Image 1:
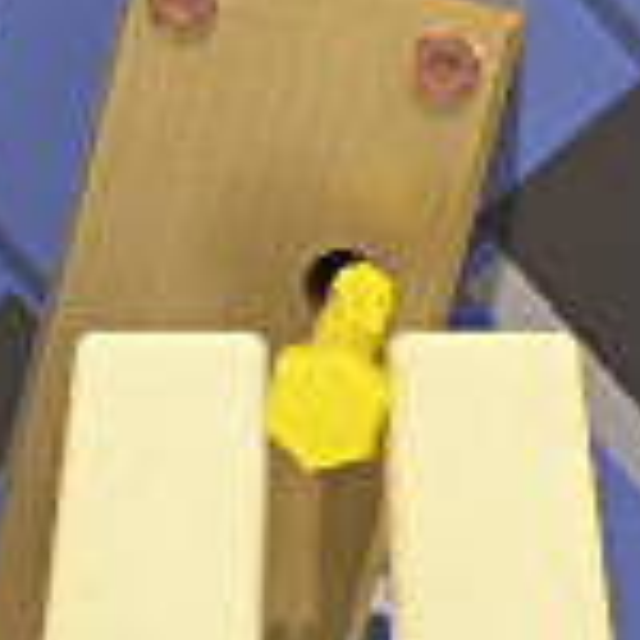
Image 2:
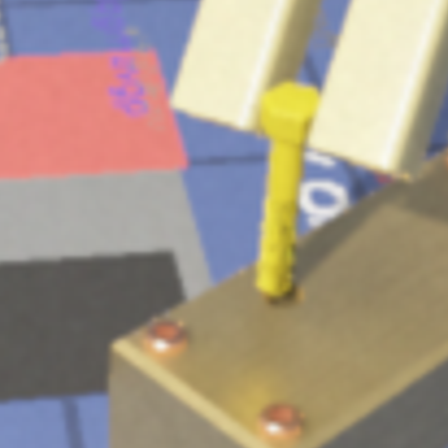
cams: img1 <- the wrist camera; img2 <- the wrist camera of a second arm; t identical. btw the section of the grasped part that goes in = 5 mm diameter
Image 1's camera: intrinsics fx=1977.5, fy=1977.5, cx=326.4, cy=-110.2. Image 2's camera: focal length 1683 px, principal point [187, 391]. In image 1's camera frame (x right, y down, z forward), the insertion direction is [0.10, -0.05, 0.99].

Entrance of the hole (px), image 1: [341, 287]
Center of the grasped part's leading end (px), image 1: [361, 293]
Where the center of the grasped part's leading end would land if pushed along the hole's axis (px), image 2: [273, 288]
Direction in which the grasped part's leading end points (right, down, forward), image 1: [0.10, -0.05, 0.99]
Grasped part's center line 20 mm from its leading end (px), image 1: [339, 363]
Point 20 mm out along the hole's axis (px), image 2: [295, 182]
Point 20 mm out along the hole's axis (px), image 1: [317, 355]
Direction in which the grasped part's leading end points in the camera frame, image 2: [-0.05, 0.73, 0.68]
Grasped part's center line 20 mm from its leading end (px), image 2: [286, 171]
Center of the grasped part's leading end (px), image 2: [274, 283]
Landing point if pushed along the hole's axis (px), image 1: [362, 290]
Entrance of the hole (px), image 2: [283, 294]
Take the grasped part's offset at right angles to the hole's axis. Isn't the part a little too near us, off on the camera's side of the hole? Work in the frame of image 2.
No
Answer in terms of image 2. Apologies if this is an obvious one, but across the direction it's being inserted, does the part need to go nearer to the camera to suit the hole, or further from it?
nearer
